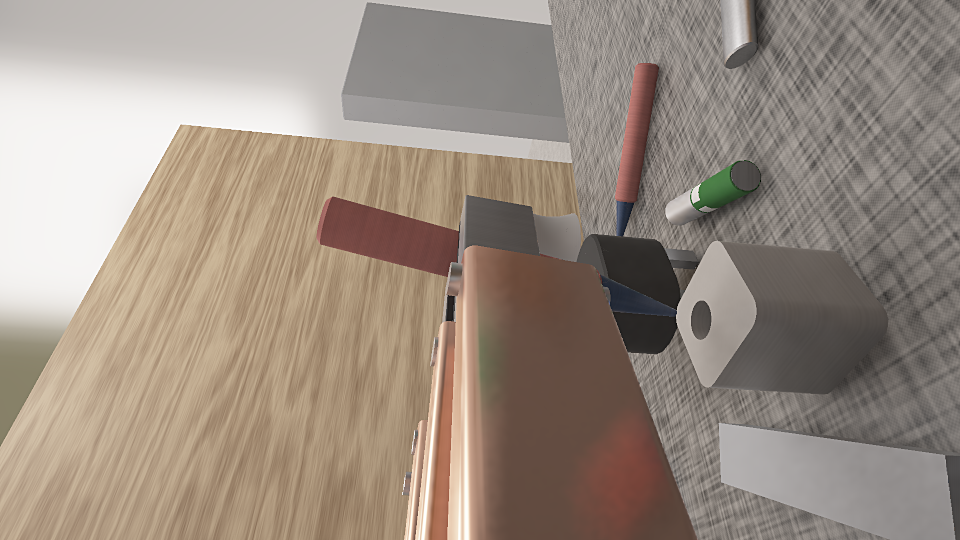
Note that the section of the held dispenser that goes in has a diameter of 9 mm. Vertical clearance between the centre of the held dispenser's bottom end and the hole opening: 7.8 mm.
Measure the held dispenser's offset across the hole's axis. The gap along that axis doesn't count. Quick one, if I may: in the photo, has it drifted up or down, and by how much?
Up, 1.2 mm

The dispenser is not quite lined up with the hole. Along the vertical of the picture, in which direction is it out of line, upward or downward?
Upward

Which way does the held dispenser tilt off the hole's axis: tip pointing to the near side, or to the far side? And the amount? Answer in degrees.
far side, 7°

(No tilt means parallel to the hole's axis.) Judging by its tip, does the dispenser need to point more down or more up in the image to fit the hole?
up

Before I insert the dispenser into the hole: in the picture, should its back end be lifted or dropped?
Dropped

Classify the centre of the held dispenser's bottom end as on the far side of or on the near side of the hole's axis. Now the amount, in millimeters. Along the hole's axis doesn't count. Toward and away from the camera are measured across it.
near side, 1.9 mm

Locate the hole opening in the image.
(700, 319)

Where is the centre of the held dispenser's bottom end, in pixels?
(674, 313)

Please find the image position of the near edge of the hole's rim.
(711, 320)

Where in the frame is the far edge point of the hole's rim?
(690, 319)

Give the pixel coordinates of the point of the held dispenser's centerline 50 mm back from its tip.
(484, 262)

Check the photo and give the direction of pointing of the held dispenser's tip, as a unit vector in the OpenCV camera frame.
[0.95, 0.25, 0.20]

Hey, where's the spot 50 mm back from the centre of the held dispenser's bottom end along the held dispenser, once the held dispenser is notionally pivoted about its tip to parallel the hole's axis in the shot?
(474, 298)

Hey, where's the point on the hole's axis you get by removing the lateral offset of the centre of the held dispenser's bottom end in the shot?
(671, 317)

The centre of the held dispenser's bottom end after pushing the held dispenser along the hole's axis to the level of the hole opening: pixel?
(704, 315)
